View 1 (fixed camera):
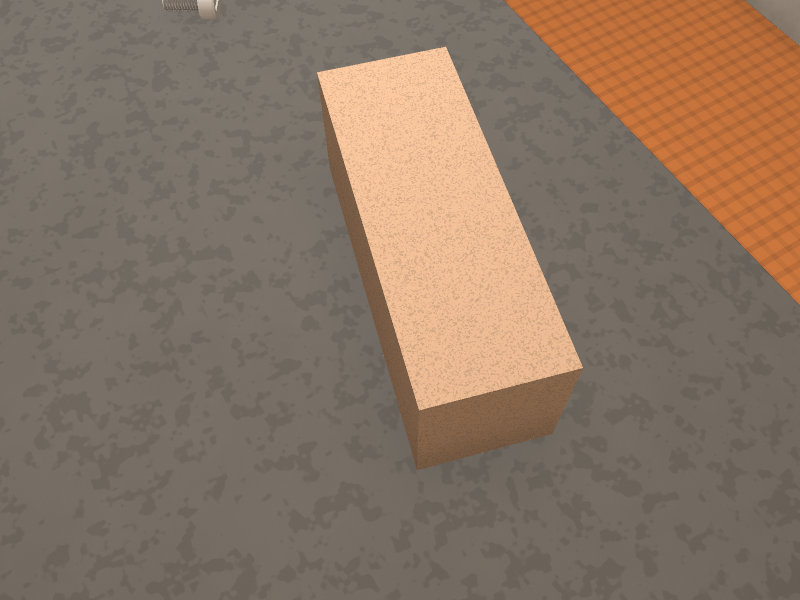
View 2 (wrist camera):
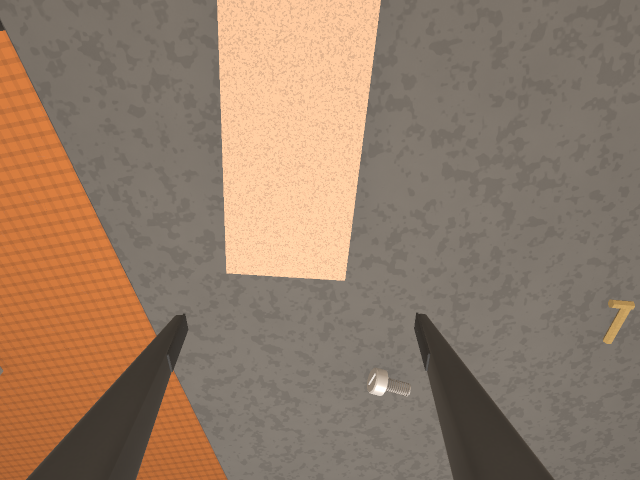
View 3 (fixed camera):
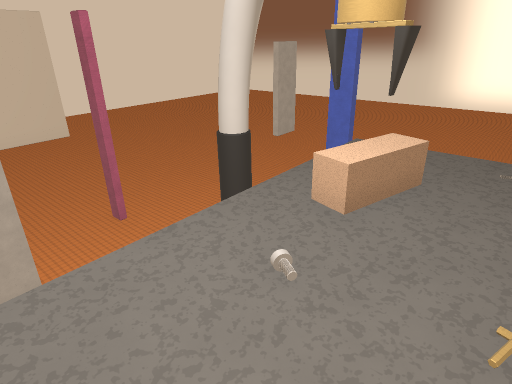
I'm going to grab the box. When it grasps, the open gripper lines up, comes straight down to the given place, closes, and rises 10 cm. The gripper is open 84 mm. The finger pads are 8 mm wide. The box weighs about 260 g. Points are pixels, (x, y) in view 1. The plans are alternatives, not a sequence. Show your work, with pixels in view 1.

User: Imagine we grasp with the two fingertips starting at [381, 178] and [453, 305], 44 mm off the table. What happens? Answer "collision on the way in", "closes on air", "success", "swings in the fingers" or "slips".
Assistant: Way in: a finger hits the box at [464, 265].
Answer: collision on the way in

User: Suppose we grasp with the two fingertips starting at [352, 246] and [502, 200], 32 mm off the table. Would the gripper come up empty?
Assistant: Way in: clear.
The fingers overlap it by 45 mm from their tips.
Width at the pads: 70 mm
Once gripped, the pads press on it about 5° from head-on.
Weight: about 260 g
Center of mass: [432, 249], 20 mm horizontally from the middle of where it's gripped
The pads can hold that.
Answer: No

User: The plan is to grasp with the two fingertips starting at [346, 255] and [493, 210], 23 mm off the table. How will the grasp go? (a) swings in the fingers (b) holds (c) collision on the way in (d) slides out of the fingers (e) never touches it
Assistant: Way in: clear.
The fingers overlap it by 55 mm from their tips.
Width at the pads: 69 mm
Once gripped, the pads press on it about 5° from head-on.
Weight: about 260 g
Center of mass: [432, 249], 22 mm horizontally from the middle of where it's gripped
The pads can hold that.
Answer: b

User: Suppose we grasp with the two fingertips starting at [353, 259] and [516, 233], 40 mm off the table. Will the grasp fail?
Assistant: Way in: clear.
The fingers overlap it by 37 mm from their tips.
Width at the pads: 70 mm
Once gripped, the pads press on it about 5° from head-on.
Weight: about 260 g
Center of mass: [432, 249], 2 mm horizontally from the middle of where it's gripped
The pads can hold that.
Answer: No

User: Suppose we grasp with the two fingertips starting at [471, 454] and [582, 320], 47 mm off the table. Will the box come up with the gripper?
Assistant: Way in: clear.
The fingers overlap it by 30 mm from their tips.
They meet a corner or a slope.
That's too steep for friction to hold.
Answer: No.

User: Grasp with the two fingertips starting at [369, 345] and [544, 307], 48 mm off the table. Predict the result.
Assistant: Way in: clear.
The fingers overlap it by 30 mm from their tips.
Width at the pads: 69 mm
Once gripped, the pads press on it head-on.
Weight: about 260 g
Center of mass: [432, 249], 50 mm horizontally from the middle of where it's gripped
The pads can hold that.
Answer: It's held firmly, and lifts cleanly.

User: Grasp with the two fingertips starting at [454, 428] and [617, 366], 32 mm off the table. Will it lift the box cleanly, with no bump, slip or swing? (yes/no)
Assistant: Way in: a finger hits the box at [463, 396].
Answer: no

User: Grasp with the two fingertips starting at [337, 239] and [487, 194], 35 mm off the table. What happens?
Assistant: Way in: clear.
The fingers overlap it by 42 mm from their tips.
Width at the pads: 69 mm
Once gripped, the pads press on it head-on.
Weight: about 260 g
Center of mass: [432, 249], 24 mm horizontally from the middle of where it's gripped
The pads can hold that.
Answer: It's held firmly, and lifts cleanly.
